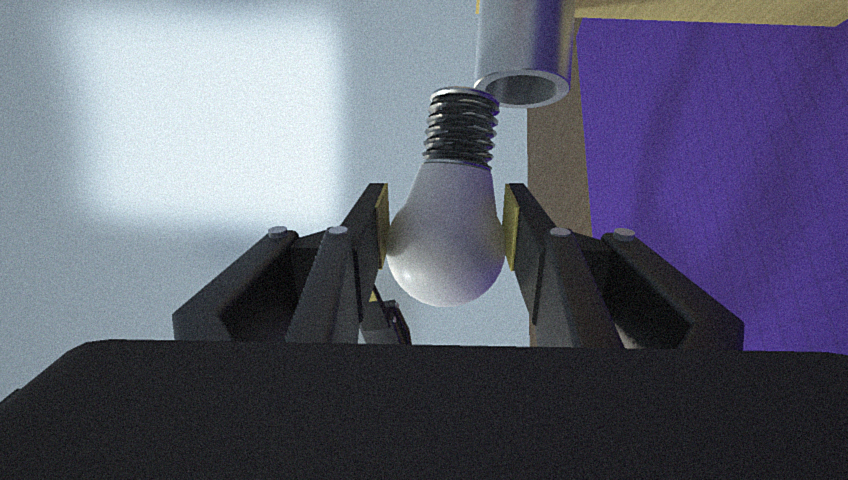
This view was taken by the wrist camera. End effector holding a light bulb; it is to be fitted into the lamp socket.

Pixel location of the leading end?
[465, 99]

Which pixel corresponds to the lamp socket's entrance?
[520, 91]

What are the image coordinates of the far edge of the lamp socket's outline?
[517, 104]

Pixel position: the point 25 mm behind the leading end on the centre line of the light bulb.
[455, 168]

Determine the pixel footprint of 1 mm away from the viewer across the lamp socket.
1.1

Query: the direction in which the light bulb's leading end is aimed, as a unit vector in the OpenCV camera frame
[0.13, -0.99, 0.00]

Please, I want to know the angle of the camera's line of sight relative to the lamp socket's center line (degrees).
67

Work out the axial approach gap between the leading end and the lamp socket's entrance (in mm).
7

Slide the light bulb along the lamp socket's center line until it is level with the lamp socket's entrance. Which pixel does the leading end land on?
[466, 79]

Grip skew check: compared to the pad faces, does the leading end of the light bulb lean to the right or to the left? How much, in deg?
7° right

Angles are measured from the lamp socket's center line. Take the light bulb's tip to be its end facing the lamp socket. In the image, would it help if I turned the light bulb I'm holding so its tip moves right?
No

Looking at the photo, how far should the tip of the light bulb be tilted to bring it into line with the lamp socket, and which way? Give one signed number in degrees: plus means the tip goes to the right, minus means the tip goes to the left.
-4°

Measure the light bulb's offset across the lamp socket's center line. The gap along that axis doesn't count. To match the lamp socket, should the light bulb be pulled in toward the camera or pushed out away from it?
Pushed out

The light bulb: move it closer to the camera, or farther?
Farther

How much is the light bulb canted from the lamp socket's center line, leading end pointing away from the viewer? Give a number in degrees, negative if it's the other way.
-3

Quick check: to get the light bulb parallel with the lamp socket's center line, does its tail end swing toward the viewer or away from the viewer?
toward
